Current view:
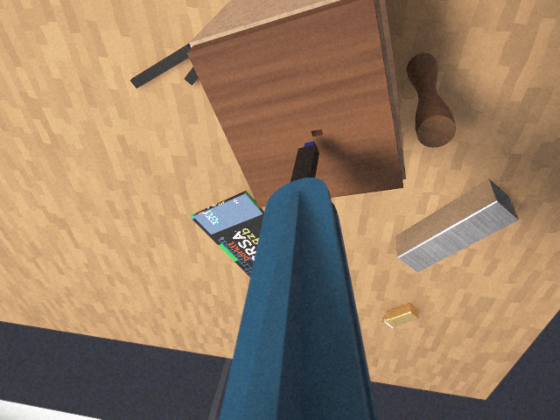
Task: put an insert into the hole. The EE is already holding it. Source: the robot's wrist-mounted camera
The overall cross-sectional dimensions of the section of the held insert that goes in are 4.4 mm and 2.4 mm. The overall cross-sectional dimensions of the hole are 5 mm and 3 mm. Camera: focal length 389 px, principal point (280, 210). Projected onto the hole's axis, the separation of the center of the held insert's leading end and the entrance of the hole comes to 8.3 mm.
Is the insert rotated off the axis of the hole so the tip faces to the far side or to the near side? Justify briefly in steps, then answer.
If it were straight, the insert would be seen about 33° from end-on
It's seen about 35° from end-on
Its back end leans 35 - 33 = 2° to the far side, so its tip points to the near side
Final answer: Near side

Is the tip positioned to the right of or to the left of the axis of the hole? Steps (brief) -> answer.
Tip at (310, 144), hole at (317, 133)
Gap along the axis ≈ 8.3 mm
Pushed straight in, it lands at (312, 134)
Its miss has a component of 4.4 px left
Scale that way ≈ 2.2 px/mm
Offset = 4.4 / 2.2 = 2.0 mm
Final answer: Left

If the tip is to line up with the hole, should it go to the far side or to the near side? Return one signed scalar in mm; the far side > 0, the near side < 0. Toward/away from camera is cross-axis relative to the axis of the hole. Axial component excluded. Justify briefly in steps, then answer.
Tip at (310, 144), hole at (317, 133)
Gap along the axis ≈ 8.3 mm
Pushed straight in, it lands at (312, 134)
Its miss has a component of 2.1 px to the far side
Scale that way ≈ 1.91 px/mm
Offset = 2.1 / 1.91 = 1.1 mm
Final answer: -1.1
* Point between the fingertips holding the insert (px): (302, 193)
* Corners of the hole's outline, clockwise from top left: (310, 131), (321, 129), (323, 134), (312, 136)
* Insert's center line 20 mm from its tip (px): (304, 172)
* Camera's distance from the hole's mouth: 18.1 cm
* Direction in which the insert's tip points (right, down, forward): [0.17, -0.69, 0.70]
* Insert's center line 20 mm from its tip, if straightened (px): (304, 170)
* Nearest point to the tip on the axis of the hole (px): (315, 142)
